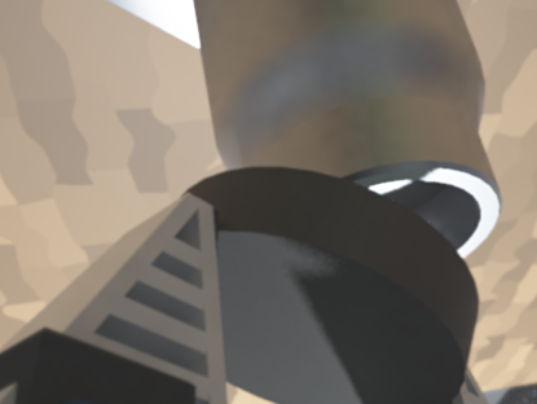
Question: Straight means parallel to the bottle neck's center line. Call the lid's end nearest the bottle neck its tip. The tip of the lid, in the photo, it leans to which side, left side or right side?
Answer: right
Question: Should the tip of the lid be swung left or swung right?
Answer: It should be swung left.
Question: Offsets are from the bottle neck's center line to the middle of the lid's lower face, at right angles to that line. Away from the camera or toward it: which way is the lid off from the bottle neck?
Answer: toward
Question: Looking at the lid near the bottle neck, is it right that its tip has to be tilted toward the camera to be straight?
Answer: Yes
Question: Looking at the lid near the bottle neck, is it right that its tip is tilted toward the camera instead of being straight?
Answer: No
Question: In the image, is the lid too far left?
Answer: Yes
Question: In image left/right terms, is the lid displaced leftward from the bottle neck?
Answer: Yes
